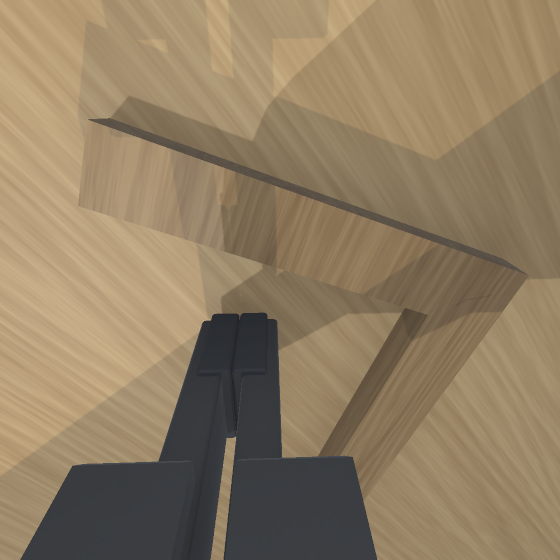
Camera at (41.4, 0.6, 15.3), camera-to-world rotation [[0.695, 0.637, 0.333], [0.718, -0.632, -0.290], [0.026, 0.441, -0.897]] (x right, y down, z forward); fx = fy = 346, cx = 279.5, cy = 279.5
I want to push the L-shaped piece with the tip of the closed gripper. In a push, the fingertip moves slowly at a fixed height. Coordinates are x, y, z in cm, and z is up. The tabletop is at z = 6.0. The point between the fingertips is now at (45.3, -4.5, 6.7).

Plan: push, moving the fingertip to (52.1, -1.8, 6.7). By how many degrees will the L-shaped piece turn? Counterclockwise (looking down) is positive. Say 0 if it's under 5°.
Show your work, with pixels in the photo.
The push goes from (242, 343) to (439, 410).
In the photo, it goes mostly right.
The center of mass is at (339, 375).
The push's line passes through the center of mass.
Pushing right, through the center of mass, slides it with almost no turn.
Answer: 0
